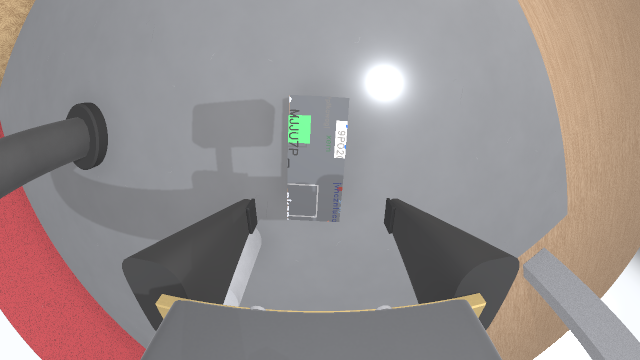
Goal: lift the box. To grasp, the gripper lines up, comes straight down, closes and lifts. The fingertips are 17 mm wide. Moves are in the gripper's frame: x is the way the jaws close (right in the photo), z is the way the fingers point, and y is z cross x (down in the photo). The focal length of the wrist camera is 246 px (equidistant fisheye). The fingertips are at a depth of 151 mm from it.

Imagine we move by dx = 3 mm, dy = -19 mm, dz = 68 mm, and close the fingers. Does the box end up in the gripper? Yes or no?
Yes

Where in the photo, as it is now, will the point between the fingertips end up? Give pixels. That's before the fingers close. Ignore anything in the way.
[324, 156]

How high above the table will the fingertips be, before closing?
29 mm

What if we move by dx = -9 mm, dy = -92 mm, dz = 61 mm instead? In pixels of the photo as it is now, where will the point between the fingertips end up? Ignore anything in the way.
[308, 68]
